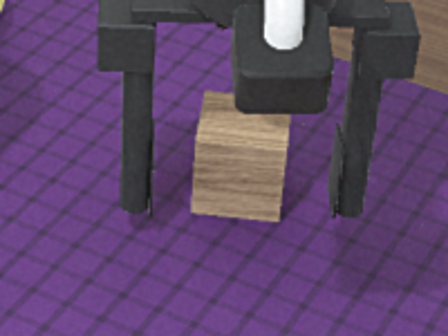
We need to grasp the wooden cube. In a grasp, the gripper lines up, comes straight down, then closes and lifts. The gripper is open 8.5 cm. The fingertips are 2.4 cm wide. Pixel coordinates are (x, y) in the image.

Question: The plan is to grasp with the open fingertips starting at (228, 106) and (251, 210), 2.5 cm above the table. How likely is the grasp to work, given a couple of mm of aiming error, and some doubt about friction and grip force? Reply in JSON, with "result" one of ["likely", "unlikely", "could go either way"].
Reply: {"result": "likely"}
